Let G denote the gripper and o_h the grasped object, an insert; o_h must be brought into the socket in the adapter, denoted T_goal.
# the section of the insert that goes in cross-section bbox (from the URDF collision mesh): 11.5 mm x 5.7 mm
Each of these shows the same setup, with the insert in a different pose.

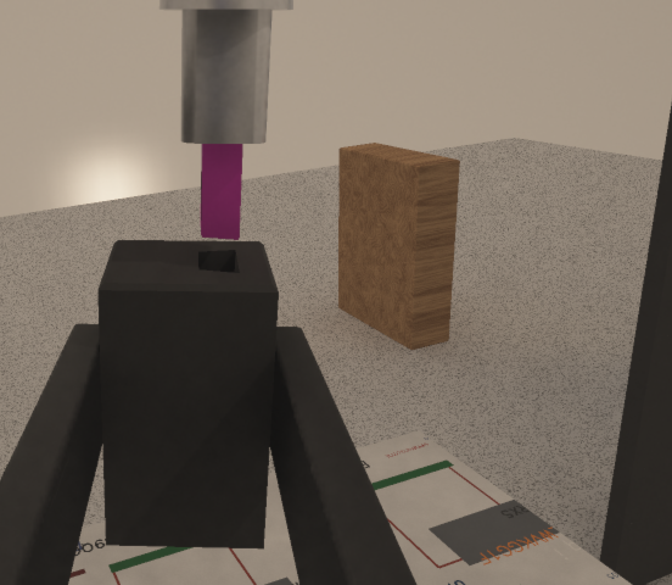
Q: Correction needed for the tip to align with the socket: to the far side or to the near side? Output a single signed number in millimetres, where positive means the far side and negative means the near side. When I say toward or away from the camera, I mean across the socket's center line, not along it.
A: 0.0
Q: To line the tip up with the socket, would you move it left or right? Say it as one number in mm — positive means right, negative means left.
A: 0.0
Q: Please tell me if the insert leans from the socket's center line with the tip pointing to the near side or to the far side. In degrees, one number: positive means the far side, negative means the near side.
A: 0
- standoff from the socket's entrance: 5.0 mm

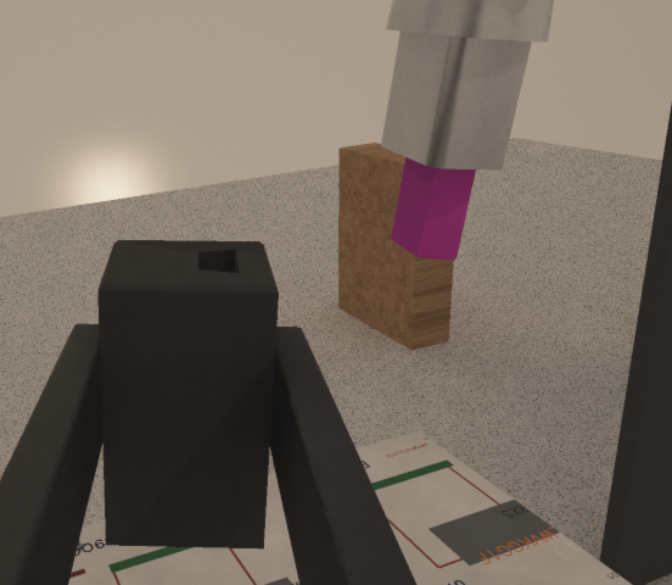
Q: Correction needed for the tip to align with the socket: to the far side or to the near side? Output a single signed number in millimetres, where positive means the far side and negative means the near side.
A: -7.4
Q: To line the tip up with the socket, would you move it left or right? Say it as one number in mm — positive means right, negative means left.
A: -31.0
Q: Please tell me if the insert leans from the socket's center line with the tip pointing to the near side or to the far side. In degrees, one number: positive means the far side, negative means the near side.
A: 1
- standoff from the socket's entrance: 1.8 mm

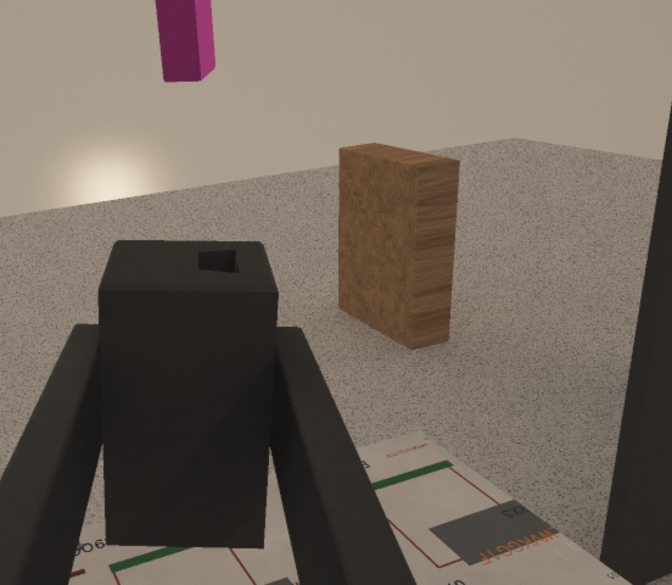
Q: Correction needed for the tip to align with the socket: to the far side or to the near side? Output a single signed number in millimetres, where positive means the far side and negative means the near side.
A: -0.3
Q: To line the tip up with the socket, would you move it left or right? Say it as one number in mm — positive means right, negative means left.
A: 4.8
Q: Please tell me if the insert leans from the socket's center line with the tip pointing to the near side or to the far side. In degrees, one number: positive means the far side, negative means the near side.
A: 4
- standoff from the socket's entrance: 27.9 mm

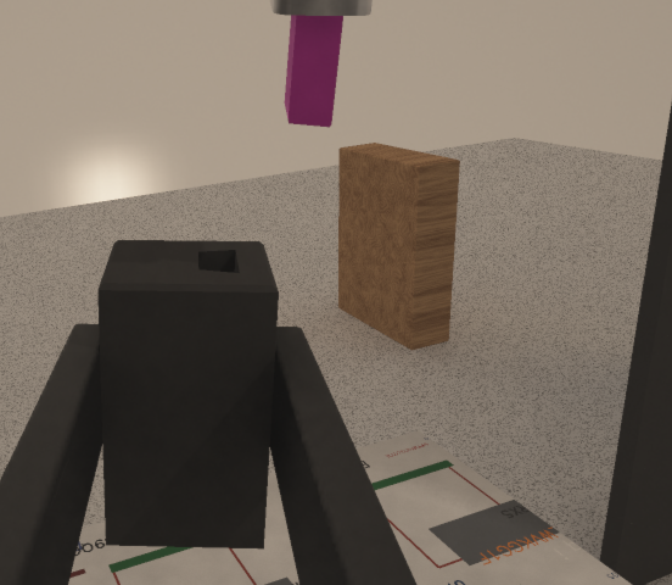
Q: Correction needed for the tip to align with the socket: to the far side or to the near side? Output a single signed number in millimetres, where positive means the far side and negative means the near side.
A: 3.5
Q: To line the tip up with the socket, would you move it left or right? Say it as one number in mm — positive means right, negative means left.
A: -12.0
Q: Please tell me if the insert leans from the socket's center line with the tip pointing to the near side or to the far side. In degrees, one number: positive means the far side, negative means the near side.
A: 9
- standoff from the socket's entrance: 23.1 mm

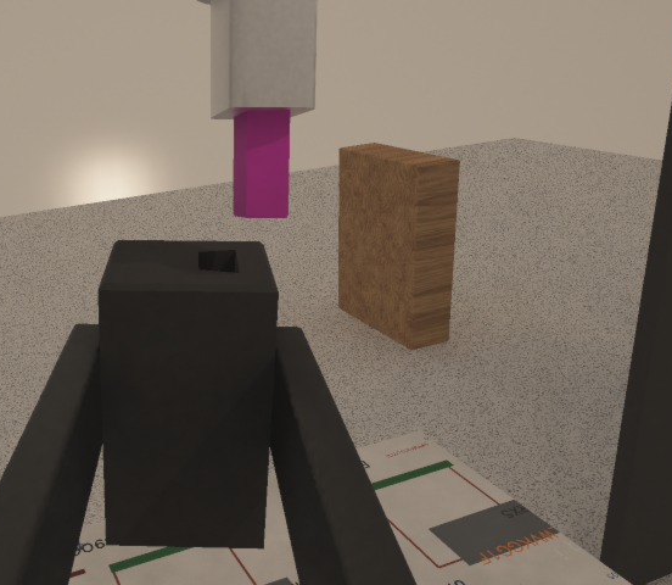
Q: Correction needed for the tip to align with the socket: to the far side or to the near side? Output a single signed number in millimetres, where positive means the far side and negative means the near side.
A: 5.4
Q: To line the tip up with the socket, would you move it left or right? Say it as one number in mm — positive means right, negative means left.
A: -5.9
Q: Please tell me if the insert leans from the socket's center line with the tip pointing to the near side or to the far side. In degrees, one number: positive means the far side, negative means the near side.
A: -12
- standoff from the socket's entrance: 8.6 mm

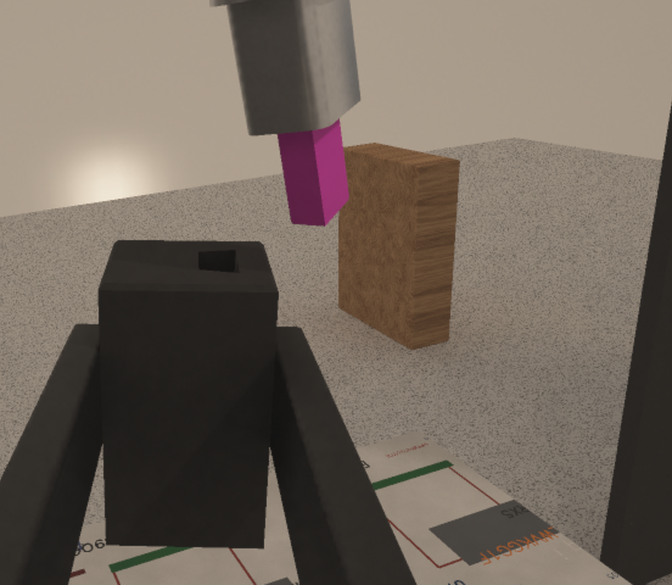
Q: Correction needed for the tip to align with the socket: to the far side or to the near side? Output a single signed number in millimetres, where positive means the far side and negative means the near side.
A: 1.1
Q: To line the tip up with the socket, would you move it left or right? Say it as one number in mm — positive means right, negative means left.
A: -15.1
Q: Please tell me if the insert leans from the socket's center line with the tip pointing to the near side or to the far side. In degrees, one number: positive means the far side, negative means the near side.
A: 5
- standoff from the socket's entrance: 8.5 mm

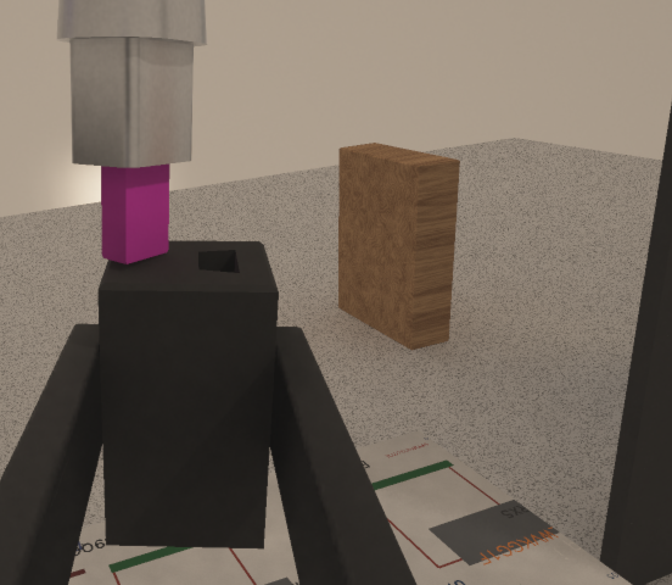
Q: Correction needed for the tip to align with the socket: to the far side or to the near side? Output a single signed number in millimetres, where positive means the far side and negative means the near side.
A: -0.2
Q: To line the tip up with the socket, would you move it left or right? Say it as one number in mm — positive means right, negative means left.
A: 13.3
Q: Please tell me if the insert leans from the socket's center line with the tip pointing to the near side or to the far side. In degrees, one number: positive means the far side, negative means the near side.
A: -5
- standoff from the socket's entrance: 0.6 mm

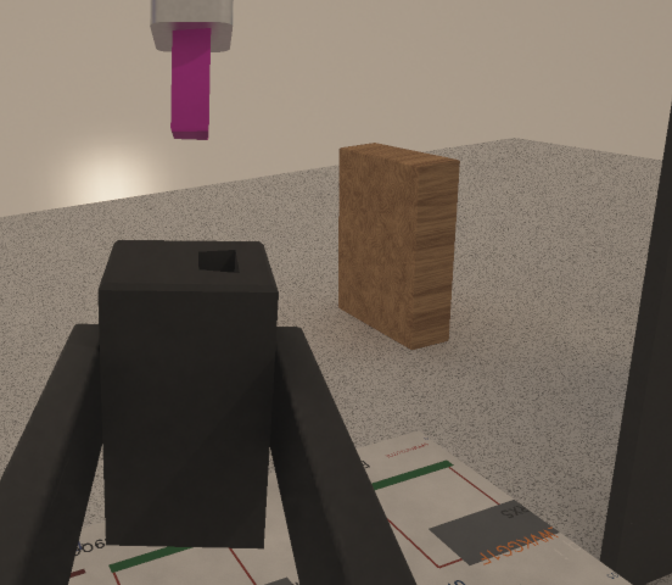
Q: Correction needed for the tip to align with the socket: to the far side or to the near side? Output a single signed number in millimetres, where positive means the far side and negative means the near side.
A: -4.1
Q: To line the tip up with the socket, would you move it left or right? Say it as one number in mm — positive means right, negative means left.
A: 4.7
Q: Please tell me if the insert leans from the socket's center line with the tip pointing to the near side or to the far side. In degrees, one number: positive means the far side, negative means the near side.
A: -16
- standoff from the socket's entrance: 18.8 mm
